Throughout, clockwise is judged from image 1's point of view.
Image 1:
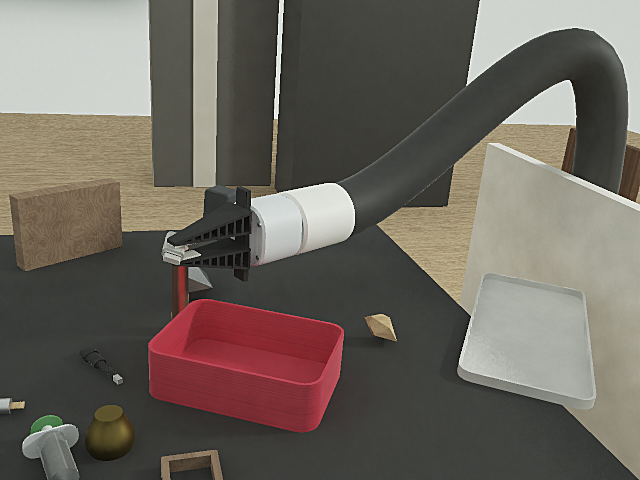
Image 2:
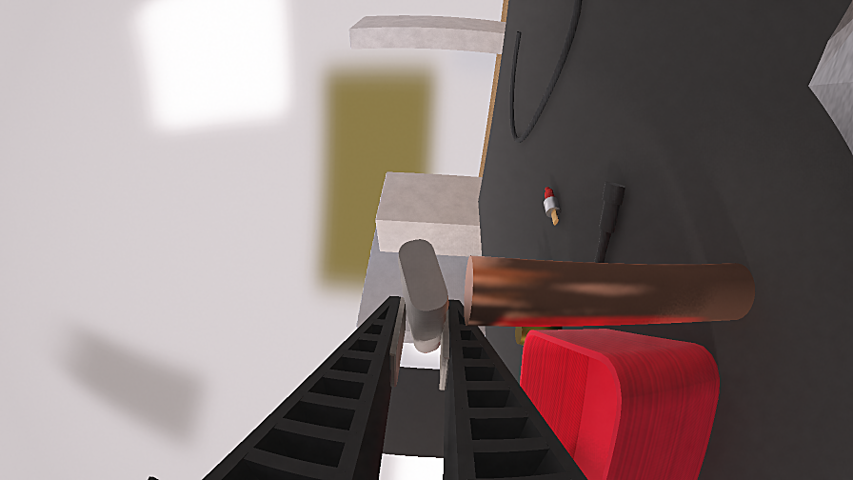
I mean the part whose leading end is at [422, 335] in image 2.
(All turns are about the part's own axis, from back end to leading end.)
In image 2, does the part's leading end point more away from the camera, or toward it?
away
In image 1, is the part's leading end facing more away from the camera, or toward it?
toward
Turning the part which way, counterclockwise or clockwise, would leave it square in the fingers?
counterclockwise
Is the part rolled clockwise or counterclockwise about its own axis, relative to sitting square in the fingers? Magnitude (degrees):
clockwise, 18.7°
